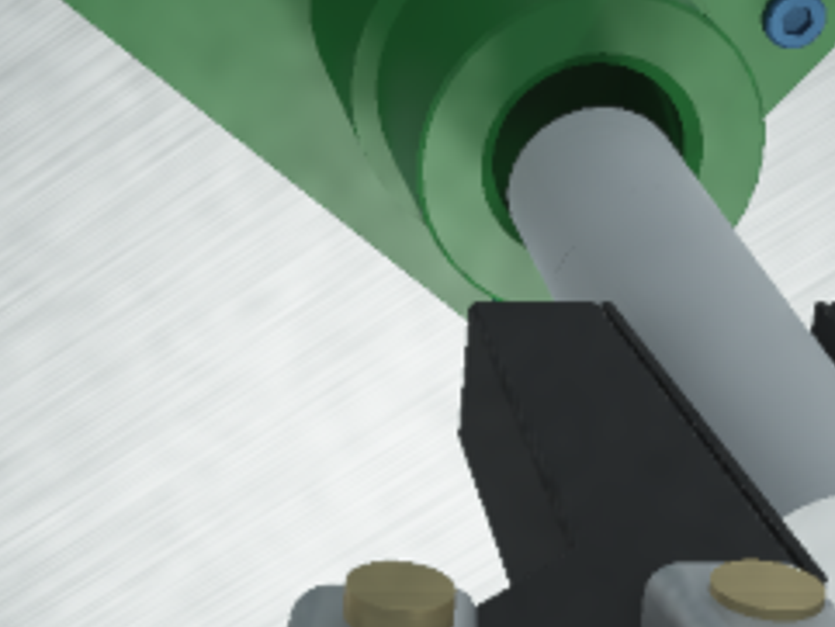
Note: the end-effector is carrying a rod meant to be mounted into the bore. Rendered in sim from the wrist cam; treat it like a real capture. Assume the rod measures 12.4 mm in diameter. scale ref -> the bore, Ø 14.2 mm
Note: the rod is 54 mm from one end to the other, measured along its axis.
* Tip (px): (592, 187)
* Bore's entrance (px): (591, 159)
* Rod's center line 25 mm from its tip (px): (689, 341)
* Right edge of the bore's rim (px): (687, 159)
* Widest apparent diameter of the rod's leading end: 175 px
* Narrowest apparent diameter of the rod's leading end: 149 px
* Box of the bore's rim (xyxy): [495, 67, 688, 249]
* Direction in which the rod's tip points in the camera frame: [0.00, -0.47, 0.88]
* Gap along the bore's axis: 1.6 mm
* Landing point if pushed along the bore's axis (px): (587, 179)
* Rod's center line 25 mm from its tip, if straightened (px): (691, 323)
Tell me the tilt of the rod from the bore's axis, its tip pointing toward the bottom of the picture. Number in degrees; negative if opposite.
-3
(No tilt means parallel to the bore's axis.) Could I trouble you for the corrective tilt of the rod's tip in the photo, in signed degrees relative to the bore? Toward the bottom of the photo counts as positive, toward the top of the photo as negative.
+3°
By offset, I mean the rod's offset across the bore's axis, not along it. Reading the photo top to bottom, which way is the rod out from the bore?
Toward the bottom
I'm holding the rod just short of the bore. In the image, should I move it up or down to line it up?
up
